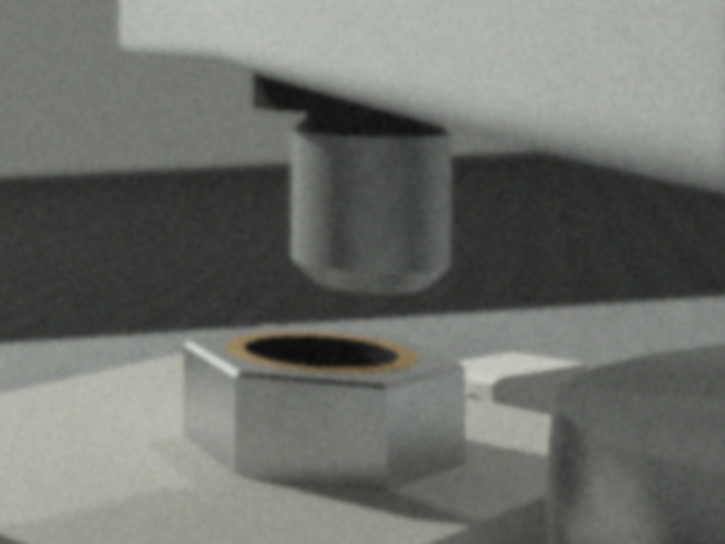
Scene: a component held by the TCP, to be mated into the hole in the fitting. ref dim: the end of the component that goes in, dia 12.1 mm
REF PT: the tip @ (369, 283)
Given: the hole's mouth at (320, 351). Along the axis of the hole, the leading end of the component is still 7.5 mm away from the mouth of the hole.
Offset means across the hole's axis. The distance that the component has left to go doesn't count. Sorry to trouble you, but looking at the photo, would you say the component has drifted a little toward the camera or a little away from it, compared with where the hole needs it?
toward

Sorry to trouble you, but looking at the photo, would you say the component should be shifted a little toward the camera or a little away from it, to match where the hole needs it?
away

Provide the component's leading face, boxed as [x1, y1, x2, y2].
[315, 273, 425, 293]

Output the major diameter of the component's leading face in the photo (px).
111

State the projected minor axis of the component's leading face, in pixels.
18

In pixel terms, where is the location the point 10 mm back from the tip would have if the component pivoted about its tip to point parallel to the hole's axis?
(370, 158)

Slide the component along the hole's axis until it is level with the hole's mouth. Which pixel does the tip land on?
(369, 377)

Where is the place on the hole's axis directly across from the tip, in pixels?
(320, 264)

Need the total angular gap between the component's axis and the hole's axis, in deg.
0.1
